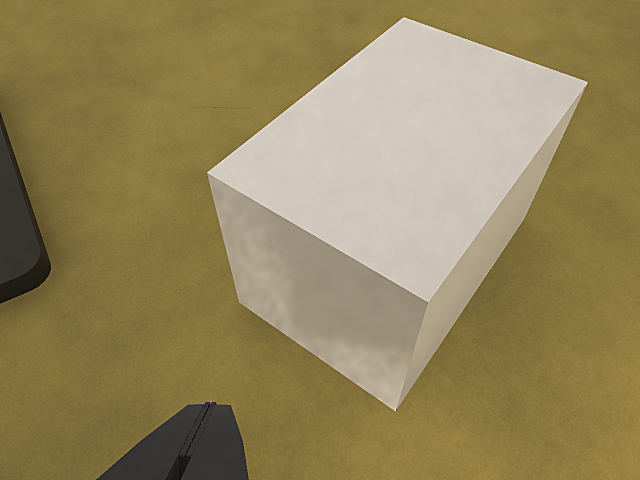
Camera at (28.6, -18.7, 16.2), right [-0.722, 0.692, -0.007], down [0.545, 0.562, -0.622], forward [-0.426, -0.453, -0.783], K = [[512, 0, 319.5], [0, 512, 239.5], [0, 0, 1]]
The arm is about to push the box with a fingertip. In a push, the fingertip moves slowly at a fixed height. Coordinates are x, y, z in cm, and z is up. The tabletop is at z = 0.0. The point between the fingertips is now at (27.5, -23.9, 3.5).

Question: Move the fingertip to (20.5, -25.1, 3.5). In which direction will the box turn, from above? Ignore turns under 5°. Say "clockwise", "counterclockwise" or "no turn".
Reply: no turn

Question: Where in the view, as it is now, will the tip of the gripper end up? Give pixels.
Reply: (368, 235)
